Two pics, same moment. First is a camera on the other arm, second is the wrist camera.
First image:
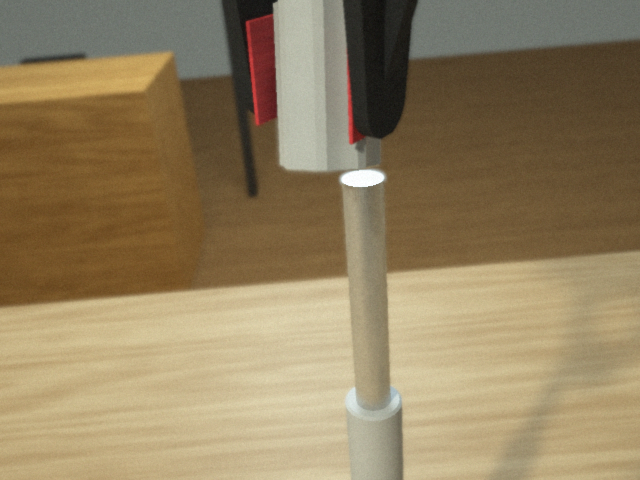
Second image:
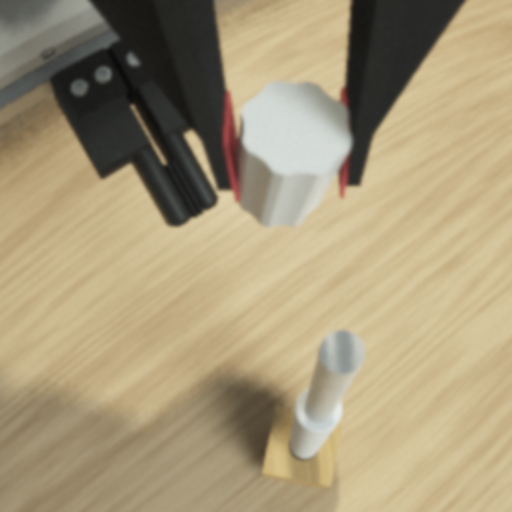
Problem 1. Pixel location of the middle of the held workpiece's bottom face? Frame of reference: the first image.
x=330, y=165
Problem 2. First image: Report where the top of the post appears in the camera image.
x=362, y=178
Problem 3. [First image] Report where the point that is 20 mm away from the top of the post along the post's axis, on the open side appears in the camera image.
x=357, y=71
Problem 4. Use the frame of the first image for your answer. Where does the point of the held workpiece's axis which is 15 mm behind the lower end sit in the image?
x=327, y=56
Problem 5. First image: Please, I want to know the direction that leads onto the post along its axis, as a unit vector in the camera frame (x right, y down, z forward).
[0.08, 0.88, 0.47]
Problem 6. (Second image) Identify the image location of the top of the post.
x=342, y=351
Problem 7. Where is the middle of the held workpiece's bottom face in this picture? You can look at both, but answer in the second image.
x=278, y=188
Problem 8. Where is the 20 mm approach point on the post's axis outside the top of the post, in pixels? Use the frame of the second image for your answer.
x=359, y=309
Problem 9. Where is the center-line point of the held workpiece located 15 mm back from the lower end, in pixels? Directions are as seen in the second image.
x=289, y=149
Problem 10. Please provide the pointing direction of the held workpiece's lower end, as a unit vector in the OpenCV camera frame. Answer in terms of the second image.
[-0.13, 0.04, 0.99]
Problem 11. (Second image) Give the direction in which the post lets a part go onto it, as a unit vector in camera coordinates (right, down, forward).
[-0.02, 0.27, 0.96]
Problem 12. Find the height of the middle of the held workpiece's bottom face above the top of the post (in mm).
13.1
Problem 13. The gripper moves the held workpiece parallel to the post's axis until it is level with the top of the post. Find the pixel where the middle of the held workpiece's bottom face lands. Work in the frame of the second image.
x=278, y=227
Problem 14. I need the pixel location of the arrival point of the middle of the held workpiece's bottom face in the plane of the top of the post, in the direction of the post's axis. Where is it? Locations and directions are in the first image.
x=336, y=246
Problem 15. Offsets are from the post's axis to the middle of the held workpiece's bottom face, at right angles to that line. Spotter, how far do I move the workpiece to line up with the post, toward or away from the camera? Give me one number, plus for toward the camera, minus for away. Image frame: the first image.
-26.2 mm
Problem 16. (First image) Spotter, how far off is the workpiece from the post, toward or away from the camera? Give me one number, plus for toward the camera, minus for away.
+26.2 mm
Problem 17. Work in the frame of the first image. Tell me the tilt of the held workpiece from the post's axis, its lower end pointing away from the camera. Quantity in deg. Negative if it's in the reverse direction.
-14.1
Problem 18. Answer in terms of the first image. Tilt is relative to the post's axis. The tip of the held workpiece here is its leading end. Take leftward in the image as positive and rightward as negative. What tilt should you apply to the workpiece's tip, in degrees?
-2.5°
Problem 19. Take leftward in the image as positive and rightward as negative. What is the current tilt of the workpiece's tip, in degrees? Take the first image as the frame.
2.5°
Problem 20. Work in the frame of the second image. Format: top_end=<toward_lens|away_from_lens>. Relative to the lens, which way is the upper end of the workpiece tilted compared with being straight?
top_end=toward_lens
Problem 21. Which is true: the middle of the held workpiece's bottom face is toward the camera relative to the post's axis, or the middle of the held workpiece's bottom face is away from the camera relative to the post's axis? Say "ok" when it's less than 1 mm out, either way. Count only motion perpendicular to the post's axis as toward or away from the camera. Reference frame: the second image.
Away
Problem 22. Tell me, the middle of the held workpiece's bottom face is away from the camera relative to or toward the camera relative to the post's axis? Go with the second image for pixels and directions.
Away
